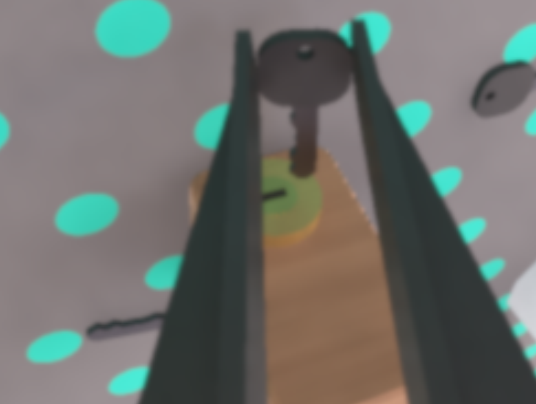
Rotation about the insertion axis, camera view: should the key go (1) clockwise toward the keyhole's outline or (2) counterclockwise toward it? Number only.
2

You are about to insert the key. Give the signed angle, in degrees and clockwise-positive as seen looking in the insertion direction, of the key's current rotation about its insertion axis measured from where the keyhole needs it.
+19°

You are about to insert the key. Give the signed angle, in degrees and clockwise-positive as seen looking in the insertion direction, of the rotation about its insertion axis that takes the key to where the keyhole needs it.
-19°

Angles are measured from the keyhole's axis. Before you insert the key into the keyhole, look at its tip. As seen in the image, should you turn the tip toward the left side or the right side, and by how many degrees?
The left side, 4 degrees

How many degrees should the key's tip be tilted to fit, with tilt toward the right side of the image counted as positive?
-4°

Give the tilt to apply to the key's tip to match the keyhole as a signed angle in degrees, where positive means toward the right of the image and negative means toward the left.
-4°

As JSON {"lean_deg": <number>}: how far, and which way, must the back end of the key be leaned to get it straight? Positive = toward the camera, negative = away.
{"lean_deg": -4}

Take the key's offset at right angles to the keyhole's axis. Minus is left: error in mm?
7.0 mm
